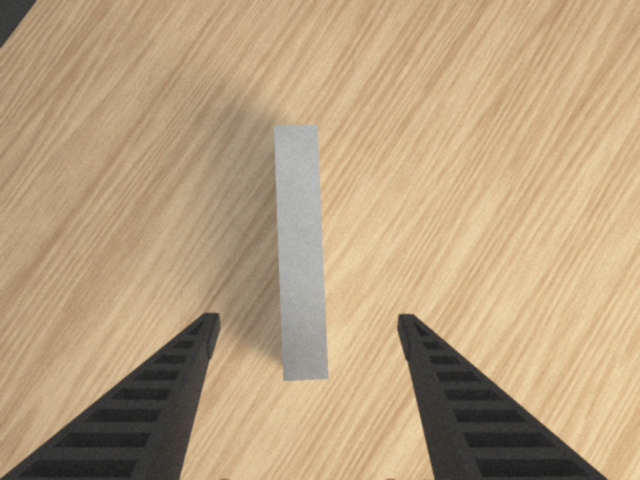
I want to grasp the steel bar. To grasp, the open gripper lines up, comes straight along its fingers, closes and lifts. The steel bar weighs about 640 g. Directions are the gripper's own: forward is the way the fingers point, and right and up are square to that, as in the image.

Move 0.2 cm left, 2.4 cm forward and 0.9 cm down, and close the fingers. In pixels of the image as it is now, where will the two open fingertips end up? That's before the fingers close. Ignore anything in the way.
(227, 305) and (382, 306)

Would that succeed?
No

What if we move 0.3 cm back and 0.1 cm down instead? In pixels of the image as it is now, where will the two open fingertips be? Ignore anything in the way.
(219, 327) and (398, 328)

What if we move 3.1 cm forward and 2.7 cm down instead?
(236, 329) and (381, 329)

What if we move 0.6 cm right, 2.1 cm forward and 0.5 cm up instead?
(241, 283) and (403, 284)
